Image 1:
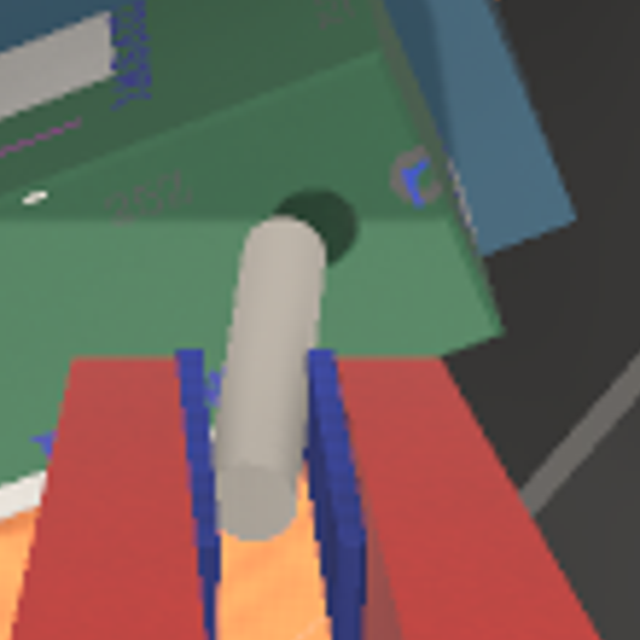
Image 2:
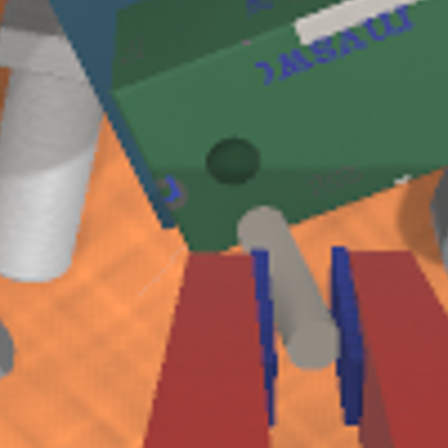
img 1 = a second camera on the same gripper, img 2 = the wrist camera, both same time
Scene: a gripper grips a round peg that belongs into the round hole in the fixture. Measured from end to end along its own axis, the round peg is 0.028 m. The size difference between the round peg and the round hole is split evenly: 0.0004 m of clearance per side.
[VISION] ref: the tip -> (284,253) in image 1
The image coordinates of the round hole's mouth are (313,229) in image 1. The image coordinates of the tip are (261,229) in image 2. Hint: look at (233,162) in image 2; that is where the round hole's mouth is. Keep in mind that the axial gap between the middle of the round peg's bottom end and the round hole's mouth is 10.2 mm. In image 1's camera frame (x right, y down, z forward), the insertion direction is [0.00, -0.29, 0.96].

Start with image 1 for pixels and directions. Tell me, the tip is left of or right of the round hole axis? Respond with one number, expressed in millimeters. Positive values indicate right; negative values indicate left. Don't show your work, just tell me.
-2.5
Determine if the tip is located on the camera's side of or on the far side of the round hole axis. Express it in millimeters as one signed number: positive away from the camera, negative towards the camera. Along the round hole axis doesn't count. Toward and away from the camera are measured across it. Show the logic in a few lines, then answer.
Image 1: tip at (284,253), round hole at (313,229)
Image 2: tip at (261,229), round hole at (233,162)
Let g be the gap along the axis, d the offset away from image 1's camera, and s the offset to the right in image 1
s ≈ -2.5 mm
In image 1 it looks 1.4 mm out along the axis: 0.49 g + 0.87 d + 0.01 s = 1.4
In image 2 it looks 8.2 mm out along the axis: 0.48 g - 0.87 d + 0.1 s = 8.2
Solving: g = 10.2 mm, d = -4.1 mm
Answer: -4.1
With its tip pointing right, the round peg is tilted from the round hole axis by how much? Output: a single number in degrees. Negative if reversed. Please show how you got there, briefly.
Tip at (284,253)
20 mm back along its center line: (261,421)
If it were straight, that would be at (308,405)
The difference has a component of 49.5 px left
At about 15.14 px/mm, that's 49.5 / 15.14 = 3.3 mm
Its tail end leans asin(3.3 / 20) = 9° that way, so its tip points right
Answer: +9
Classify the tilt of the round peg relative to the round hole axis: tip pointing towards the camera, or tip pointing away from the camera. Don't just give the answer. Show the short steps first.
If it were straight, the round peg would be seen about 30° from end-on
It's seen about 33° from end-on
Its tail end leans 33 - 30 = 3° away from the camera, so its tip points towards the camera
Answer: towards
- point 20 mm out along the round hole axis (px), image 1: (339,370)
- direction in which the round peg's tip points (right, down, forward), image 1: [0.15, -0.35, 0.92]
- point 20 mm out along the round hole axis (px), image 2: (238,245)
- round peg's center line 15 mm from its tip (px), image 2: (288,287)
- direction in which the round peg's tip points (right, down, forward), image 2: [-0.15, -0.22, 0.96]
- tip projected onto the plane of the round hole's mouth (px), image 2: (258,187)
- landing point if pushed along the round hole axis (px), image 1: (274,186)
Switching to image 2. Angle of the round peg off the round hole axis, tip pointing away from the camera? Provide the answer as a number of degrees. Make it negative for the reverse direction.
+3
